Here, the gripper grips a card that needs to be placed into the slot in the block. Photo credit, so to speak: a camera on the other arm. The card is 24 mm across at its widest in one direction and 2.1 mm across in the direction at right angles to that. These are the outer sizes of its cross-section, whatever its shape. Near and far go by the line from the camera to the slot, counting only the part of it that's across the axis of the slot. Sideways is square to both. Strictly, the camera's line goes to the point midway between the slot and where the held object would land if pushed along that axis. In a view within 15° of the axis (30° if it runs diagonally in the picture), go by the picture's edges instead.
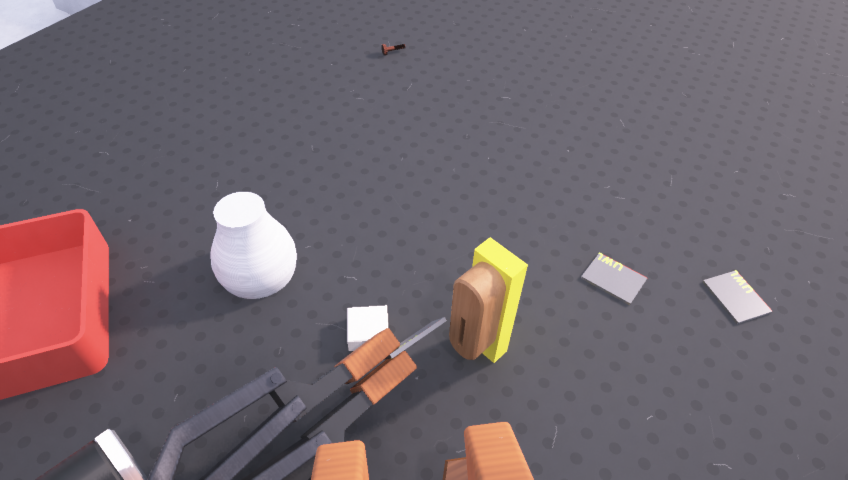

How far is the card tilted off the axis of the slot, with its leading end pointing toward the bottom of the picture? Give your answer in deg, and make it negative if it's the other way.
+5

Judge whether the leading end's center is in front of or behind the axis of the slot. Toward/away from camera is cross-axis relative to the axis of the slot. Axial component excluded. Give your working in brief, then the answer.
Leading end at (439, 320), slot at (461, 332)
Gap along the axis ≈ 3.3 mm
Pushed straight in, it lands at (444, 316)
Its miss has a component of 3.5 px away from the viewer
Scale that way ≈ 0.86 px/mm
Offset = 3.5 / 0.86 = 4.1 mm
Answer: behind

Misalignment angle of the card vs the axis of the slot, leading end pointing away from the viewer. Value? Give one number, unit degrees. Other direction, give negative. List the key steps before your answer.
If it were straight, the card would be seen about 66° from end-on
It's seen about 75° from end-on
Its back end leans 75 - 66 = 9° away from the viewer, so its leading end points toward the viewer
Answer: -9

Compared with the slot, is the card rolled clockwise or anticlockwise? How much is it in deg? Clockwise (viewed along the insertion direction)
30° clockwise
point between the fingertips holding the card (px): (396, 350)
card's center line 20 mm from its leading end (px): (406, 343)
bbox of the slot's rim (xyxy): [457, 316, 465, 347]
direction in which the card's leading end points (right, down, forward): [0.81, -0.50, 0.31]
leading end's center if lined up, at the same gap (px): (456, 336)
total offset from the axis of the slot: 12.1 mm
